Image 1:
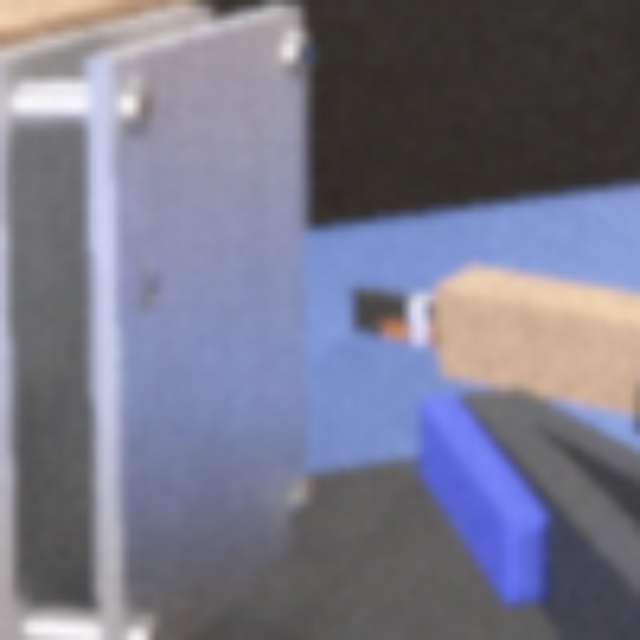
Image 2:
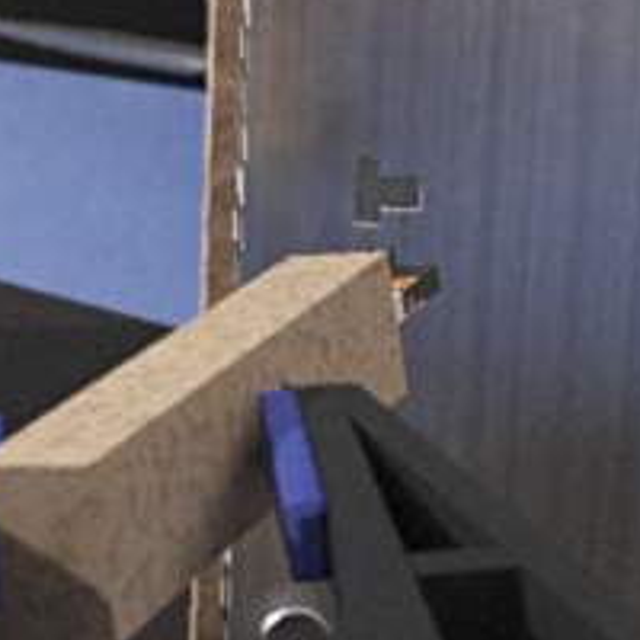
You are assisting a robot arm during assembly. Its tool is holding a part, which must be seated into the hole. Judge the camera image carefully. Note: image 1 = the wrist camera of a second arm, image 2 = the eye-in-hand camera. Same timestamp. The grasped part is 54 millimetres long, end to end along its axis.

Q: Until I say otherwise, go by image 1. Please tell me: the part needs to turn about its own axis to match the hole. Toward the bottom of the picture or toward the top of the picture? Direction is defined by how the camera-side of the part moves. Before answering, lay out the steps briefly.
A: Across its leading end, its midline runs from (362, 282) to (366, 323)
Matched to the hole, that would run from (364, 282) to (363, 324)
So it's rolled about 11° toward the bottom of the picture
So: up

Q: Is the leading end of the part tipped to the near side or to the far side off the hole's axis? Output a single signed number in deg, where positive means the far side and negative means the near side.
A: 24

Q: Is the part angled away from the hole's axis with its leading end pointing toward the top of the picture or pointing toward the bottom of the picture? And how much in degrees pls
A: 6° up

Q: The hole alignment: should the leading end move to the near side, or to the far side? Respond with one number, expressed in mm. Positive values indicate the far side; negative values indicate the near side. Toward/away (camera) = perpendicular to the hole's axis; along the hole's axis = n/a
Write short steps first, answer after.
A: Image 1: leading end at (364, 303), hole at (152, 285)
Image 2: leading end at (409, 277), hole at (388, 193)
Let g be the gap along the axis, d the offset away from image 1's camera, and s the offset downward in image 1
s ≈ 0.9 mm
In image 1 it looks 21.4 mm out along the axis: 0.95 g + 0.32 d = 21.4
In image 2 it looks -0.8 mm across the axis (right is positive): 0.82 d - 0.58 s = -0.8
Solving: g = 22.6 mm, d = -0.3 mm
So: 0.3
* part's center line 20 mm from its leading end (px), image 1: (526, 333)
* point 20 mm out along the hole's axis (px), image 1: (339, 293)
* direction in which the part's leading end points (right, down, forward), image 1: [-0.62, -0.15, 0.77]
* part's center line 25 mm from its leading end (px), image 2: (268, 384)
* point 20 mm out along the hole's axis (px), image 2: (413, 257)
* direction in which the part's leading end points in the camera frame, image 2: [0.46, -0.25, 0.85]
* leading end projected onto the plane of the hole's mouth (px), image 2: (380, 203)
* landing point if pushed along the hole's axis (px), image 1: (151, 293)

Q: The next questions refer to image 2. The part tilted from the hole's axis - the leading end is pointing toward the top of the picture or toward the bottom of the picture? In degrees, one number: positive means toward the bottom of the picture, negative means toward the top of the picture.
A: -1

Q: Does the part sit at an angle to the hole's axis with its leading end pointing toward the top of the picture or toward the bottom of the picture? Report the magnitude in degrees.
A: 1° up
